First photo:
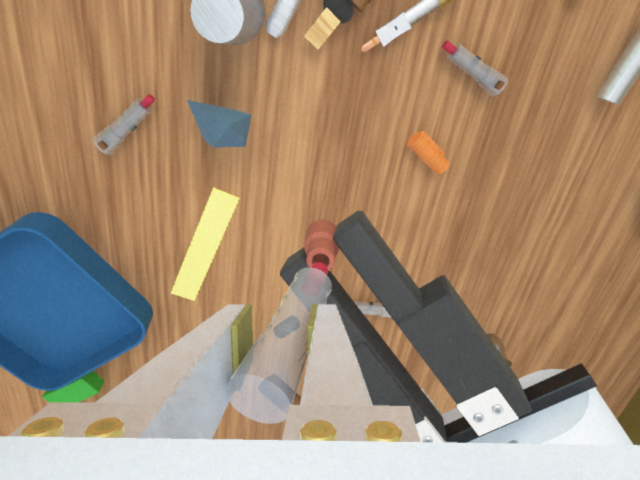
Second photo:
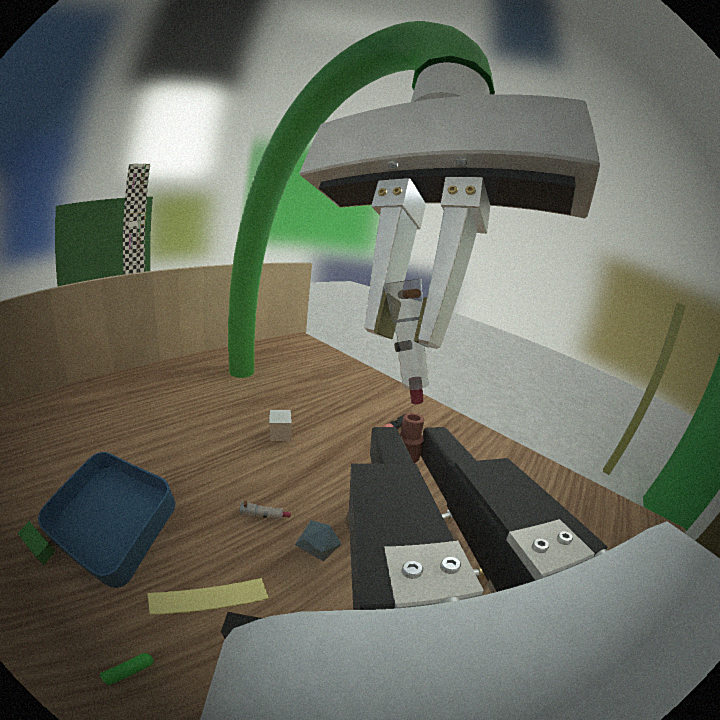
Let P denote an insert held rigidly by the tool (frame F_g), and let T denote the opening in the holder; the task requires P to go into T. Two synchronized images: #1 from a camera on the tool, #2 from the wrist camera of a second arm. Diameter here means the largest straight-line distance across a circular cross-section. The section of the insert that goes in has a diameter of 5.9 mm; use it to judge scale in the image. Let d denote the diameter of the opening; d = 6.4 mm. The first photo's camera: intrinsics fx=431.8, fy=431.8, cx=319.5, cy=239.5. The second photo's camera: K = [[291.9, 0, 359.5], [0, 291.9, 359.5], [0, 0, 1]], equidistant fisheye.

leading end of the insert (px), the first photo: (319, 269)
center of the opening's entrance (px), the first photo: (320, 261)
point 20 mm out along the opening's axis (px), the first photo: (318, 291)
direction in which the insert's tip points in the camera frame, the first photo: [0.26, -0.50, 0.83]
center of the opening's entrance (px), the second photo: (413, 417)
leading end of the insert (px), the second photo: (417, 402)
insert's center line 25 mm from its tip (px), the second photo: (411, 349)
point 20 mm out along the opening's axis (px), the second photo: (420, 377)
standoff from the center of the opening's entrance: 8 mm
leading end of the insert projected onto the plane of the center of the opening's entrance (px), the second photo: (414, 416)
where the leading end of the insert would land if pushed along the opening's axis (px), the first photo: (320, 258)
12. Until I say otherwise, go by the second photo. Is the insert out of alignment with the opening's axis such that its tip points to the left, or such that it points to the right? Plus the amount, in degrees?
14 deg right
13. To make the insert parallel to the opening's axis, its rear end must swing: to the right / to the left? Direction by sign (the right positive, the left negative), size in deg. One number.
+14
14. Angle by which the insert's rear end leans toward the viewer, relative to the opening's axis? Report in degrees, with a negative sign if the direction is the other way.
0
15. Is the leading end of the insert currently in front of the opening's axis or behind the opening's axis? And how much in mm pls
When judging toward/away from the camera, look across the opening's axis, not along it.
1 mm behind
